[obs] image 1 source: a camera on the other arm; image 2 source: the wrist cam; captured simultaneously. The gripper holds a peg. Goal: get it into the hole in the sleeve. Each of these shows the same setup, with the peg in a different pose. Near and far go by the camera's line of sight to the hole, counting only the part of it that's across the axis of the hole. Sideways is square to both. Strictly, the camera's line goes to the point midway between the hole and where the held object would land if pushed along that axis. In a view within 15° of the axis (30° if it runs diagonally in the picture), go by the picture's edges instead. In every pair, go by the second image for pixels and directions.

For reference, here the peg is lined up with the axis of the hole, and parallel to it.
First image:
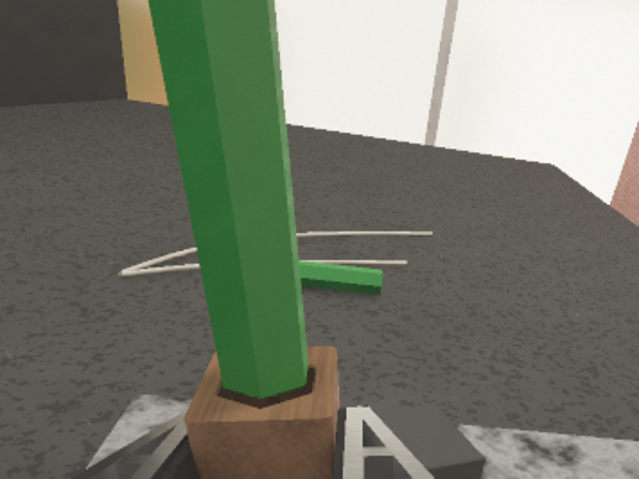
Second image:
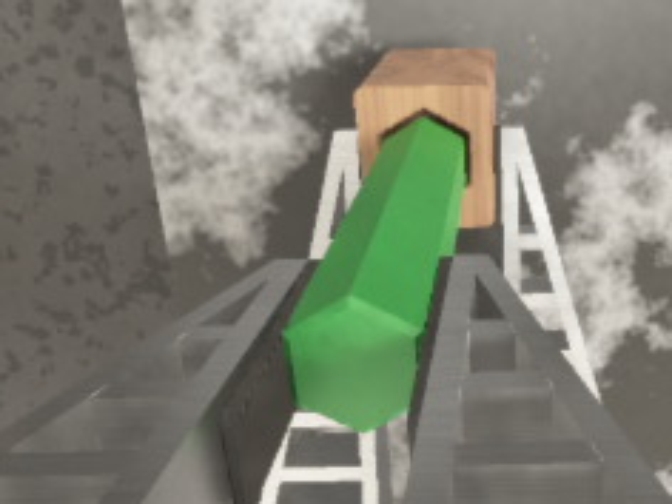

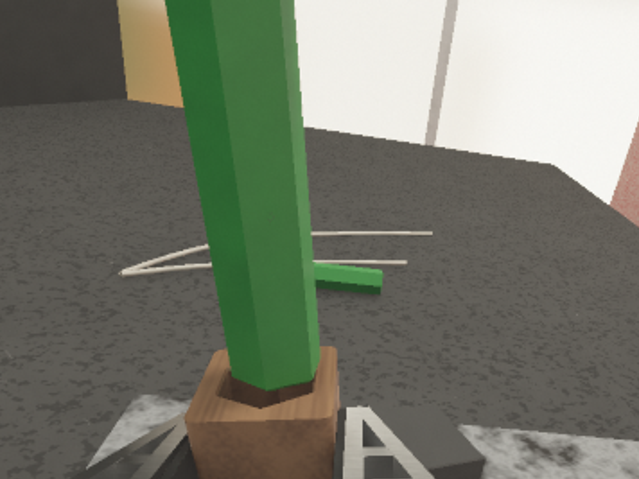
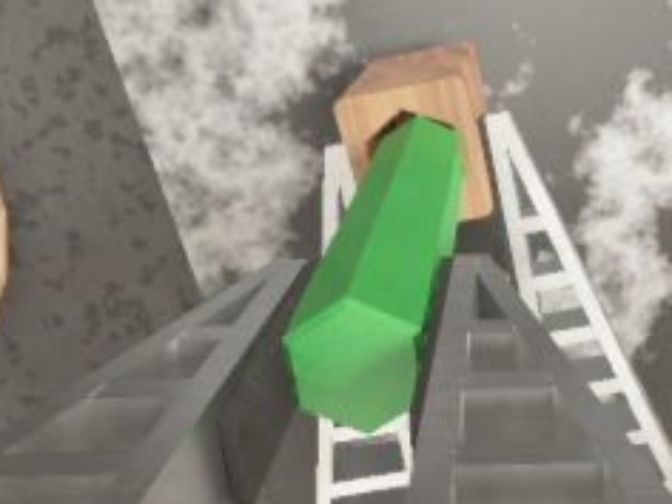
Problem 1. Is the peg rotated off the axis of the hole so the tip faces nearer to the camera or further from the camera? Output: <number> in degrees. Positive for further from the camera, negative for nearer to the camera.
0
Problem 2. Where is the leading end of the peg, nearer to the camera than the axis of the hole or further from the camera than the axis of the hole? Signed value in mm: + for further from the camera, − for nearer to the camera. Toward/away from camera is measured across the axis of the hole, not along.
-1.6
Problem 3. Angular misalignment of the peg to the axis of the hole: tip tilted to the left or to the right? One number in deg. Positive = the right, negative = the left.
0
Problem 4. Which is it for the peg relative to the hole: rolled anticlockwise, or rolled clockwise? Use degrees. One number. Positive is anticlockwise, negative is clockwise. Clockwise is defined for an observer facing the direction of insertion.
-7
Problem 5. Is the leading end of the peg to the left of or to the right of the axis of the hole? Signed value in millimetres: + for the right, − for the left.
+1.5
